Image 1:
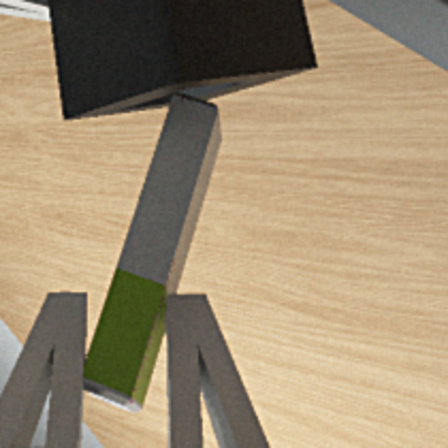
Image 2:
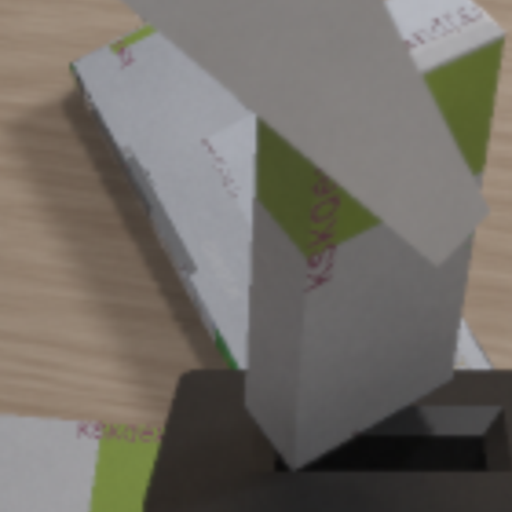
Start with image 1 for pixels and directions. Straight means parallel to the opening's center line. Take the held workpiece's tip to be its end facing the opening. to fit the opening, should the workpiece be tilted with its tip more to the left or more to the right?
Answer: left

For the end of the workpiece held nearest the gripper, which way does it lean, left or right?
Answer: left

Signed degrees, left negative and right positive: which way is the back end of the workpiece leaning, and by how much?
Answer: -27.6°

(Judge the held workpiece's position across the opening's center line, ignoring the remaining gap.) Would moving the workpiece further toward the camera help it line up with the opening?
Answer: No

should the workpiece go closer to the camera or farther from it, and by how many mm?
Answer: farther from the camera, 1.8 mm

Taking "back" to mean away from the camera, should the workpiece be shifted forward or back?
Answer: back

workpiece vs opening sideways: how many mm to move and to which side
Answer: 1.6 mm, left

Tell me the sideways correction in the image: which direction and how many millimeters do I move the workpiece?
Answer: Left, 1.6 mm

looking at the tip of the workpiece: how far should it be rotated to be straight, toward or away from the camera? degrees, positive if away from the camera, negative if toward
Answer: -14.5°

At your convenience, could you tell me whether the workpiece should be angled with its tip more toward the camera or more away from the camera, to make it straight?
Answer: Toward
